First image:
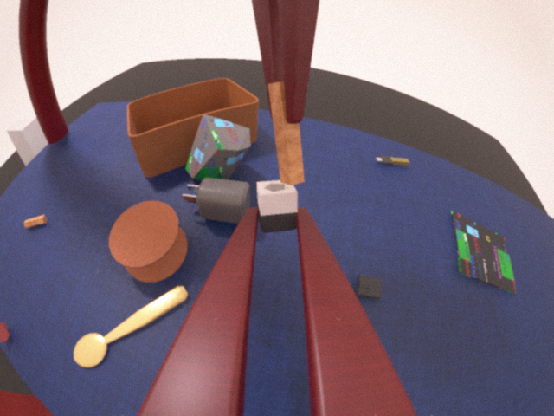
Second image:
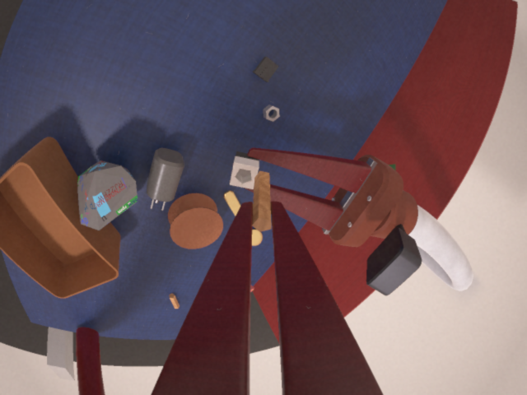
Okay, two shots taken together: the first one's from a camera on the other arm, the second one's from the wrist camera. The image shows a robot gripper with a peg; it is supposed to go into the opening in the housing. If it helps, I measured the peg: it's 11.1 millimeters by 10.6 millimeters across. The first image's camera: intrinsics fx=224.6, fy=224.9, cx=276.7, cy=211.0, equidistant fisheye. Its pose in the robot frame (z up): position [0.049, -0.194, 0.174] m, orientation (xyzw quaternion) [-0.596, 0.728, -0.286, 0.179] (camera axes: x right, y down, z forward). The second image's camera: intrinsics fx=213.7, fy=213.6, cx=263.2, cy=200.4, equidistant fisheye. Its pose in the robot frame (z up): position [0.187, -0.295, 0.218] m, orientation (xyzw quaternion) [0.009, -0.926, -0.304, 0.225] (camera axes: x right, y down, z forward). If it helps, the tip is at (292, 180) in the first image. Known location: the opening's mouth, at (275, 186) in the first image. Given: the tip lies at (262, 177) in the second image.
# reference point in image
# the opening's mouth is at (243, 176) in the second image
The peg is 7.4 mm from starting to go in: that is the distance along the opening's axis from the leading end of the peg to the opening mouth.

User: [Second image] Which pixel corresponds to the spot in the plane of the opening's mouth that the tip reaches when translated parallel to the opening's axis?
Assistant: (262, 172)

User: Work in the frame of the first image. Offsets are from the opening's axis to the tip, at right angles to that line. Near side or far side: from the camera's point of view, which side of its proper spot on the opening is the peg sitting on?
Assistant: Near side

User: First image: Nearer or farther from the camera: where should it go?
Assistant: farther

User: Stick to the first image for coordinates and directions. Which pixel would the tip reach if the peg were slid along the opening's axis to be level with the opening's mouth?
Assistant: (292, 194)

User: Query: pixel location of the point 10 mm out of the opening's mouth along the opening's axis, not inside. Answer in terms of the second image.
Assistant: (242, 183)

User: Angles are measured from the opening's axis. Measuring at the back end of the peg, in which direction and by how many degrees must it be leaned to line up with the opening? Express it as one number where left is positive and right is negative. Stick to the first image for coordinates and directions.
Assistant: -6°

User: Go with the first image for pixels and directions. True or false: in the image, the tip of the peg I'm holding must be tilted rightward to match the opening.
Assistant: False

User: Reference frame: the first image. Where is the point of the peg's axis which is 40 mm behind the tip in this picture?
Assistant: (283, 95)

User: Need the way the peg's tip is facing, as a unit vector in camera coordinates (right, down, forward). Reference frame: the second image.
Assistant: [0.00, -0.65, 0.76]

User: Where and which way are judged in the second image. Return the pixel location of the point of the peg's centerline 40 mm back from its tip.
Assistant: (262, 217)

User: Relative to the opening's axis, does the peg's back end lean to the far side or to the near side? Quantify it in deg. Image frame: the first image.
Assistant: near side, 1 deg

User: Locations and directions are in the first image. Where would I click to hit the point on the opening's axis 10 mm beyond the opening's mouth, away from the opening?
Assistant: (275, 168)

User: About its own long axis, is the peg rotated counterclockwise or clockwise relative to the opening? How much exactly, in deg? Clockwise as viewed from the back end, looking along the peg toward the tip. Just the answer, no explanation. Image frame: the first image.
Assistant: clockwise, 1 deg

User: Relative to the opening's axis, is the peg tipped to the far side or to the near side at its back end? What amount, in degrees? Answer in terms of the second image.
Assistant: far side, 6 deg

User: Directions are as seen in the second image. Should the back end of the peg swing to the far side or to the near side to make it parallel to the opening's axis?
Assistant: near side
